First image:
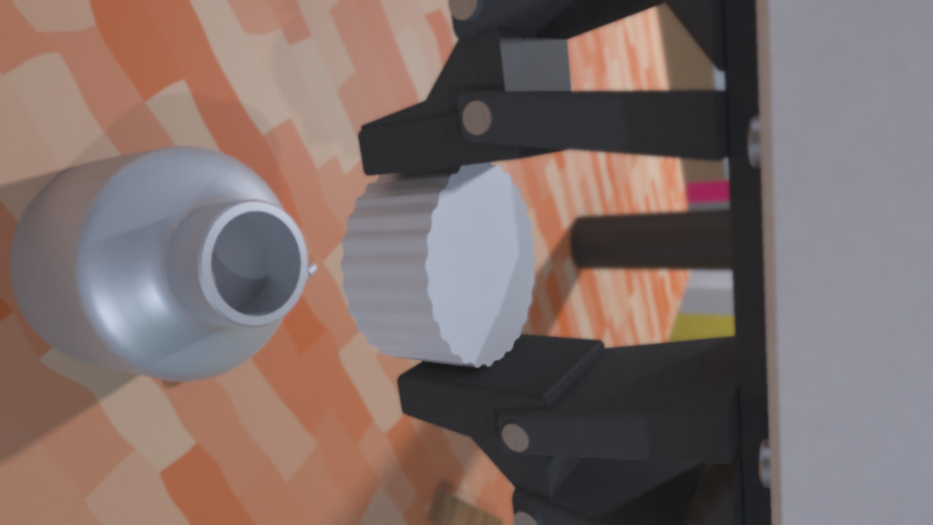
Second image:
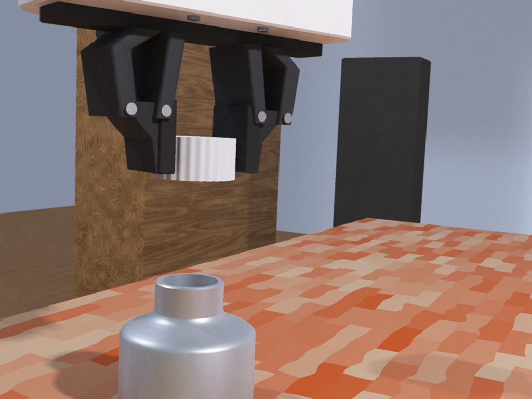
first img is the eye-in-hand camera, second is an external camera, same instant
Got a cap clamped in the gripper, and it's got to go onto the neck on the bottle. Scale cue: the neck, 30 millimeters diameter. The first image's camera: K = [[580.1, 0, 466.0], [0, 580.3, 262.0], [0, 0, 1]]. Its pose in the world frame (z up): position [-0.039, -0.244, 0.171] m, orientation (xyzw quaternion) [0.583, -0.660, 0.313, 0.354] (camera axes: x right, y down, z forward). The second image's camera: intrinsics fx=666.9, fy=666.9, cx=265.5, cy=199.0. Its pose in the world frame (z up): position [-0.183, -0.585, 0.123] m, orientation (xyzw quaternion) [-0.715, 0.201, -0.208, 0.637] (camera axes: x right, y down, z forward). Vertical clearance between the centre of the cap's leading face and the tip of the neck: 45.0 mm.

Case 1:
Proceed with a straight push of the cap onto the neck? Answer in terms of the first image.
Yes. It's lined up and straight, so guide it straight on.
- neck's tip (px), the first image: (259, 263)
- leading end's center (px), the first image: (409, 263)
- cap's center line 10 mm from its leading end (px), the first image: (452, 263)
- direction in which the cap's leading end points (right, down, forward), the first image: [-0.83, 0.00, 0.55]
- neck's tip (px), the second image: (189, 280)
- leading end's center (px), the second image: (193, 177)
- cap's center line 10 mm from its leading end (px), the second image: (193, 154)
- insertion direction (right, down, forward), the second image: [-0.04, 0.99, 0.10]
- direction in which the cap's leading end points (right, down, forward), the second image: [-0.04, 0.99, 0.10]
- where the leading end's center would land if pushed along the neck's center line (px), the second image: (190, 280)
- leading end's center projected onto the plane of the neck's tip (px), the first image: (259, 263)
